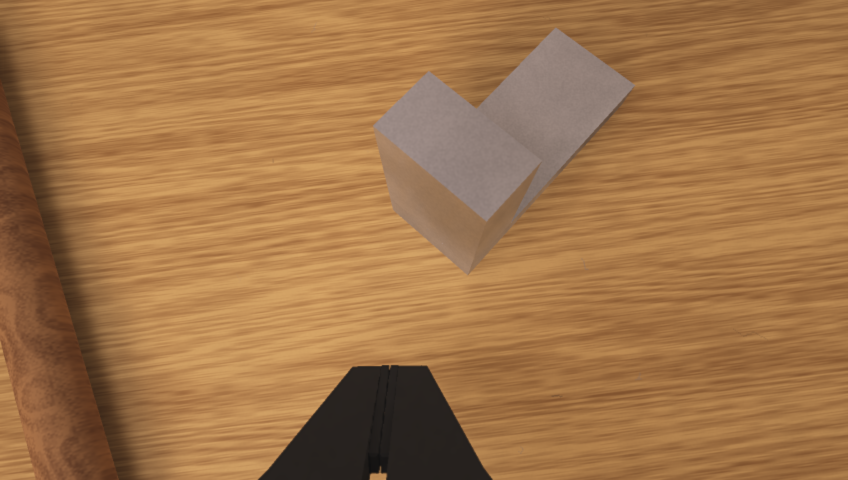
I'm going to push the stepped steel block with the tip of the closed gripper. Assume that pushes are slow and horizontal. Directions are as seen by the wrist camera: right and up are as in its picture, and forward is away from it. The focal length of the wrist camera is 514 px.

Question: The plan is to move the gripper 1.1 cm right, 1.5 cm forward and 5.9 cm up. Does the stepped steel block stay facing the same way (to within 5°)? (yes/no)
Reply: no

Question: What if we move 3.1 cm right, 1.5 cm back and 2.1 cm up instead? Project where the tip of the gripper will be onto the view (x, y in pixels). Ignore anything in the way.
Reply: (537, 288)

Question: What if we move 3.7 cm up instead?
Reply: (390, 215)
